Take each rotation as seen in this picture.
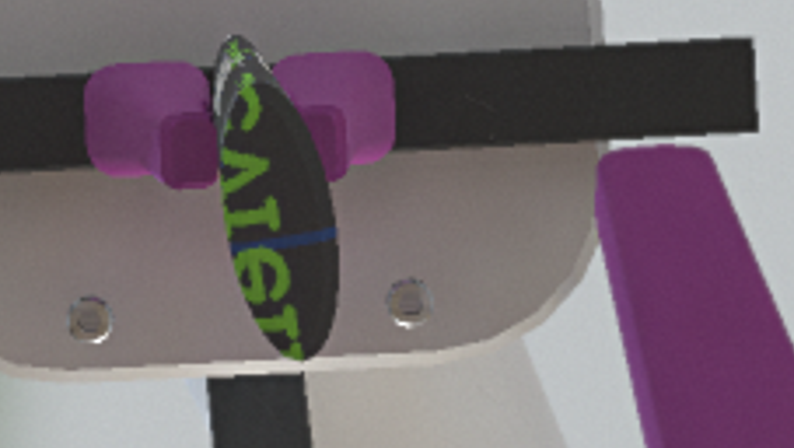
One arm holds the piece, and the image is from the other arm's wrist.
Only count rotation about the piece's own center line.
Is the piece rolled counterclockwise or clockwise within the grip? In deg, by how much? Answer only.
counterclockwise, 6°
